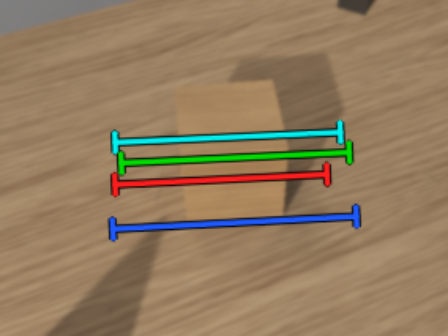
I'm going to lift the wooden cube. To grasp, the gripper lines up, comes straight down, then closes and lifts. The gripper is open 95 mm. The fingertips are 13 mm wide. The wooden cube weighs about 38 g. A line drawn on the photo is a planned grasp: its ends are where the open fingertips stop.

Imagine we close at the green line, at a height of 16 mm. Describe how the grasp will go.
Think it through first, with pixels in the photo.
Open fingertips: (121, 163) and (349, 152)
Way in: clear.
The fingers overlap it by 24 mm from their tips.
Width at the pads: 39 mm
Once gripped, the pads press on it head-on.
Weight: about 38 g
Center of mass: (229, 153), 1 mm horizontally from the middle of where it's gripped
The pads can hold that.
Answer: It's held firmly, and lifts cleanly.
